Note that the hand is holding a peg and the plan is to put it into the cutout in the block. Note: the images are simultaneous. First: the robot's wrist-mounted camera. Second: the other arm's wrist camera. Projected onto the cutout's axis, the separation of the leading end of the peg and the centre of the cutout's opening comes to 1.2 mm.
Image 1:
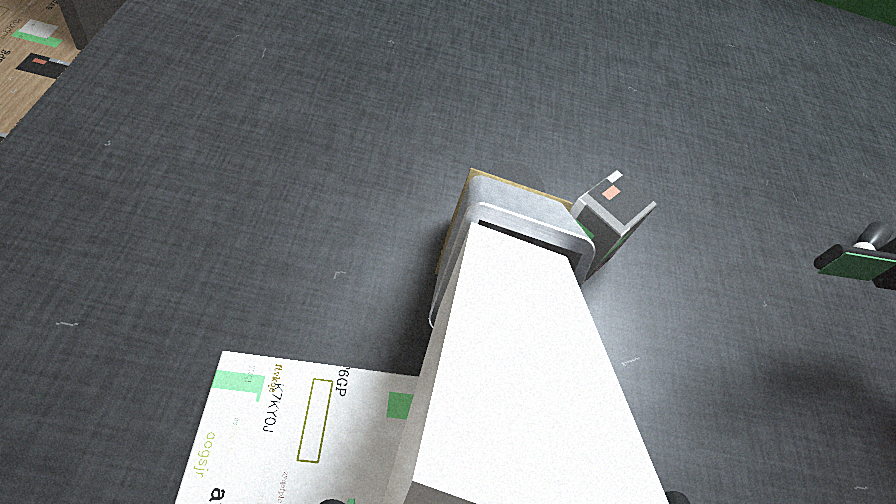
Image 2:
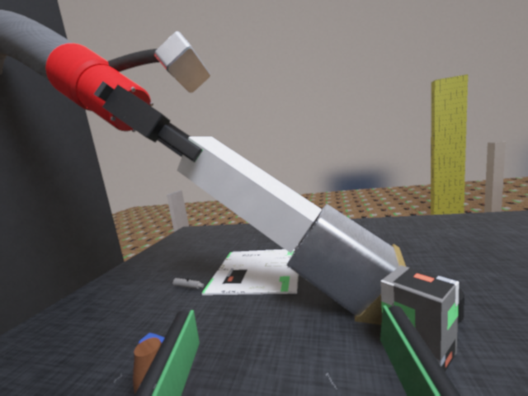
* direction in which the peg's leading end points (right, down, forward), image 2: [0.80, 0.55, -0.21]
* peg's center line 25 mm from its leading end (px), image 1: (500, 308)
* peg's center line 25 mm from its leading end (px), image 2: (285, 215)
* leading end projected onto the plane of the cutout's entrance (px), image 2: (307, 231)
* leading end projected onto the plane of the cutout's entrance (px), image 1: (500, 283)
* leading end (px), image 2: (306, 230)
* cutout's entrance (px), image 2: (307, 232)
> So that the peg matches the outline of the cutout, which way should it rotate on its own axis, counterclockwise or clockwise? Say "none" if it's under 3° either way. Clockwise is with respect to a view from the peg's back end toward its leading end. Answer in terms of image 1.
none
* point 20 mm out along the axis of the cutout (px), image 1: (515, 304)
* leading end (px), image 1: (500, 284)
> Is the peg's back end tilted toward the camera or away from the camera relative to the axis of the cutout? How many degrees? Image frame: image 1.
0°
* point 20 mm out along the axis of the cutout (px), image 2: (289, 220)
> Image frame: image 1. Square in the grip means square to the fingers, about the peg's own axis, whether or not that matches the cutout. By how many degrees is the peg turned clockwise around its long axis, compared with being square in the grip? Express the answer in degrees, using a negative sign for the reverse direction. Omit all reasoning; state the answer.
23
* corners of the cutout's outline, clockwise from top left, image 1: (479, 219), (582, 254), (542, 347), (444, 315)
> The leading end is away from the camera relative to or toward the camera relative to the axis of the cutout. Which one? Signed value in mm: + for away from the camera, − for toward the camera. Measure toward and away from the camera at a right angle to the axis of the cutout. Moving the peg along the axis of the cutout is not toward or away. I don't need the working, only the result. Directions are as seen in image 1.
-1.6
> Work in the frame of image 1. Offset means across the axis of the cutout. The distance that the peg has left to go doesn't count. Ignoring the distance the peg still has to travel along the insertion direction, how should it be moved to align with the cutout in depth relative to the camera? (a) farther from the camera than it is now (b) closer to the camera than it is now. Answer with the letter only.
a
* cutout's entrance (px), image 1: (511, 285)
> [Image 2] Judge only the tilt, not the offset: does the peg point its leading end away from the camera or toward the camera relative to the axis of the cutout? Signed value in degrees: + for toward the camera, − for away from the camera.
2
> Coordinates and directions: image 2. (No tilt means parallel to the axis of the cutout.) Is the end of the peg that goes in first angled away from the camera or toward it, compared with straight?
toward
